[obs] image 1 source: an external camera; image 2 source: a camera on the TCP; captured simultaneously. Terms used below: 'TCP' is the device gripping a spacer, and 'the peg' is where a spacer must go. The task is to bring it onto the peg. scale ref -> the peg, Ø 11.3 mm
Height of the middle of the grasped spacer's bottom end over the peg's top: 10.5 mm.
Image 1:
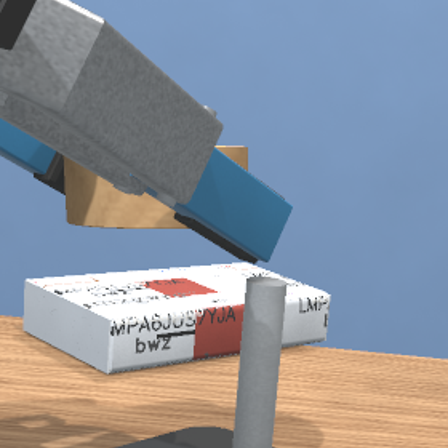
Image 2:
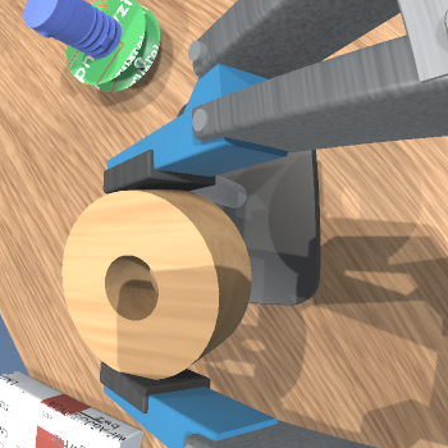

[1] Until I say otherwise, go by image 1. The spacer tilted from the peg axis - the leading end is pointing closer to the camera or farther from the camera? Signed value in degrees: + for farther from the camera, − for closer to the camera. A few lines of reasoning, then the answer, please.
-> If it were straight, the spacer would be seen about 79° from end-on
It's seen about 86° from end-on
Its rear end leans 86 - 79 = 7° farther from the camera, so its leading end points closer to the camera
Answer: -7
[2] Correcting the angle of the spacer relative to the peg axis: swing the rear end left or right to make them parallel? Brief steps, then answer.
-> Leading end at (159, 222)
10 mm back along its center line: (158, 186)
If it were straight, that would be at (162, 187)
The difference has a component of 3.5 px left
At about 3.69 px/mm, that's 3.5 / 3.69 = 0.9 mm
Its rear end leans asin(0.9 / 10) = 5° that way, so its leading end points right
Answer: Right
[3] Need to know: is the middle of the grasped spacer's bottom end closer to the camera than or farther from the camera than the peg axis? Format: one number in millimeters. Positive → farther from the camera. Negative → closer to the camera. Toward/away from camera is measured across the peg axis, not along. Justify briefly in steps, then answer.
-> Image 1: leading end at (159, 222), peg at (266, 281)
Image 2: leading end at (173, 273), peg at (164, 171)
Let g be the gap along the axis, d the offset away from image 1's camera, and s the offset to the right in image 1
s ≈ -30.4 mm
In image 1 it looks 13.9 mm out along the axis: 0.97 g + 0.23 d + 0.01 s = 13.9
In image 2 it looks 27.7 mm across the axis (down is positive): 0.92 d - 0.39 s = 27.7
Solving: g = 10.6 mm, d = 17.2 mm
Answer: +17.2
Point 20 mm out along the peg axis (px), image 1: (272, 211)
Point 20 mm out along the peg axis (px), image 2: (129, 160)
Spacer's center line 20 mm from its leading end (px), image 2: (133, 287)
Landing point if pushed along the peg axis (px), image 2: (189, 273)
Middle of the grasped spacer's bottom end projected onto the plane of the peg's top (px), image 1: (157, 257)
